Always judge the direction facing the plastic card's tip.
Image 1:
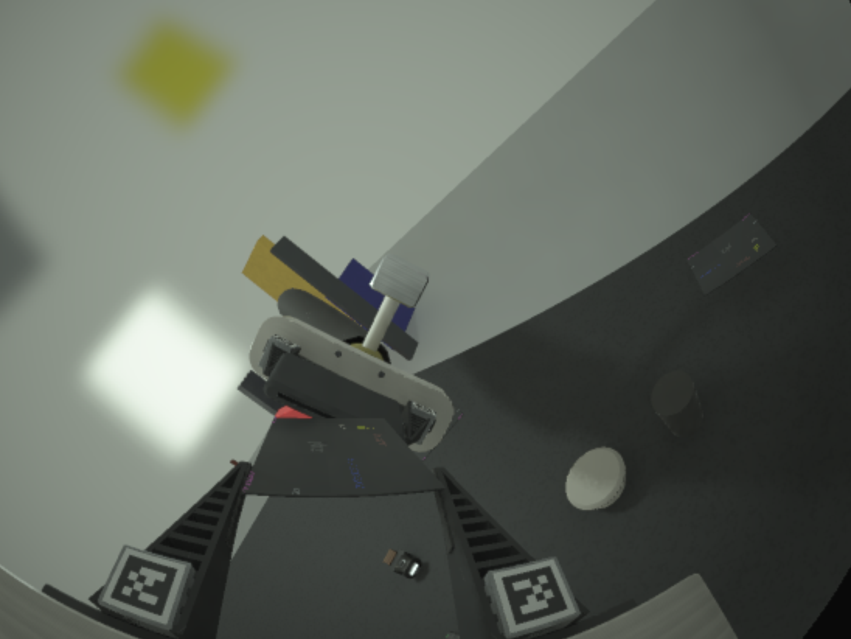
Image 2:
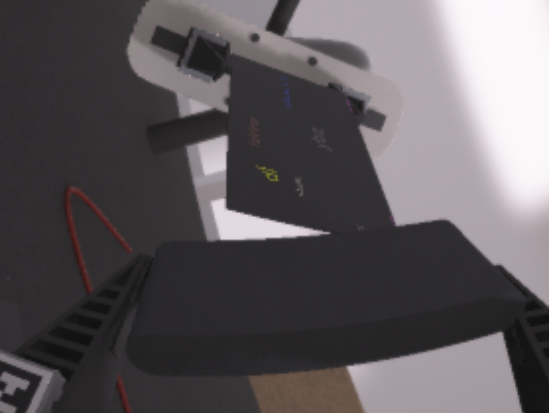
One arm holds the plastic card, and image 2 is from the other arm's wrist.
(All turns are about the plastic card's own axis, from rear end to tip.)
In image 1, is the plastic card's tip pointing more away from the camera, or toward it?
away
